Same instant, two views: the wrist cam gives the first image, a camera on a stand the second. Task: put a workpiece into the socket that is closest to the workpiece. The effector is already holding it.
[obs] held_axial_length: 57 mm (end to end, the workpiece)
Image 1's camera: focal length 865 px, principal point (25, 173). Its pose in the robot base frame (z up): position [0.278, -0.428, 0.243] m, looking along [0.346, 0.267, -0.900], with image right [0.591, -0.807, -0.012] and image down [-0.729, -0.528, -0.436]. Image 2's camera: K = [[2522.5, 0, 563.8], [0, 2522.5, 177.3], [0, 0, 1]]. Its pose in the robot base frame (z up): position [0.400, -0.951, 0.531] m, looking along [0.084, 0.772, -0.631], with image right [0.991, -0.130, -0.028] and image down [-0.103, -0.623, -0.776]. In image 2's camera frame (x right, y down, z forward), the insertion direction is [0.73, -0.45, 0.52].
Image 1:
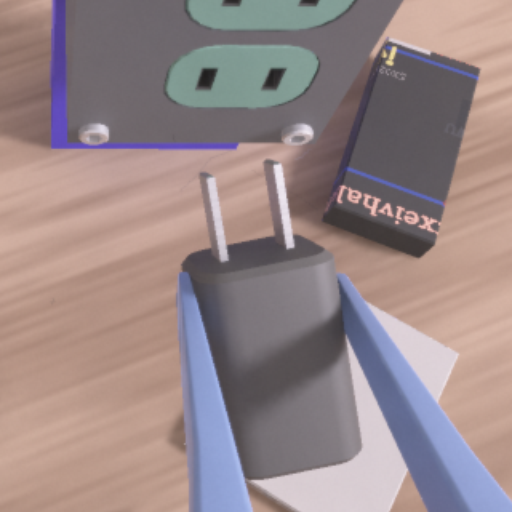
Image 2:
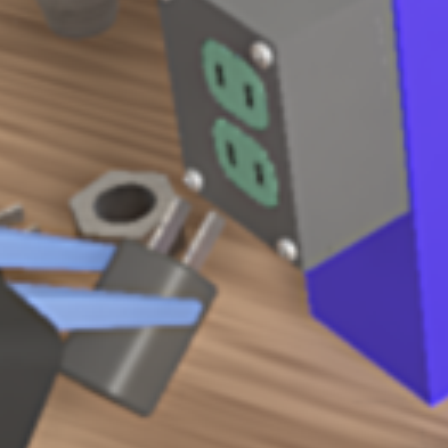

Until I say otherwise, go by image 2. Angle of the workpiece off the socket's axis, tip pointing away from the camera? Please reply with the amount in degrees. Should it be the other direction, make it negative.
-16
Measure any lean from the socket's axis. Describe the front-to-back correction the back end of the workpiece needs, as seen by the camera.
Leaning toward the camera
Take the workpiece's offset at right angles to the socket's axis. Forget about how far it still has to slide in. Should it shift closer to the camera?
Yes
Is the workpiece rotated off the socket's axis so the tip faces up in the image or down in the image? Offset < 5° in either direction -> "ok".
Up
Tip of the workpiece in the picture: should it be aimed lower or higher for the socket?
lower
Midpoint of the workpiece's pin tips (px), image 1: (239, 167)
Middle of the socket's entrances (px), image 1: (239, 79)
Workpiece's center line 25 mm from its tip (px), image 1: (259, 293)
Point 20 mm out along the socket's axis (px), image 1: (250, 173)
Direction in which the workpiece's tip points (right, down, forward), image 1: [-0.19, -0.97, -0.12]
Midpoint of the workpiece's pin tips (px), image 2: (202, 207)
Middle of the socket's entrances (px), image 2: (245, 163)
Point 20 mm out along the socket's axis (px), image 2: (185, 196)
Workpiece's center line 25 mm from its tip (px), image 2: (157, 288)
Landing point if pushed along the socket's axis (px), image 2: (247, 182)
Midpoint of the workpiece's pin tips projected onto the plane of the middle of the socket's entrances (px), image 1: (231, 97)
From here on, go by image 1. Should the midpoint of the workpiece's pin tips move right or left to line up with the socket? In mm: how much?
2.0 mm right
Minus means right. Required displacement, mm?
-2.0 mm
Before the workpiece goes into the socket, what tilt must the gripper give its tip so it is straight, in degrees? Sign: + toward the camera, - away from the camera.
-35°
